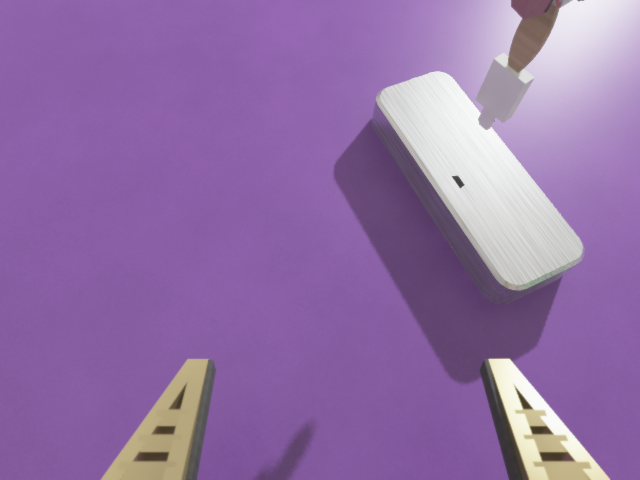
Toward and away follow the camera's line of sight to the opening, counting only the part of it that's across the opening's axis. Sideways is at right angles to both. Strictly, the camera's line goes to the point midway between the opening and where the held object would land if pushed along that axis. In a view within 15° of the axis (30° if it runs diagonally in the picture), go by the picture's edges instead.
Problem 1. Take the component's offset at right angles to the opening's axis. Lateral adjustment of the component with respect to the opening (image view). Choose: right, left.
Right

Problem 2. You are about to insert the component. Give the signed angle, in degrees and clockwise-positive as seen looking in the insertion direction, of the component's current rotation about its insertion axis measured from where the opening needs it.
-12°

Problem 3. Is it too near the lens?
No

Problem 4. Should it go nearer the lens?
Yes
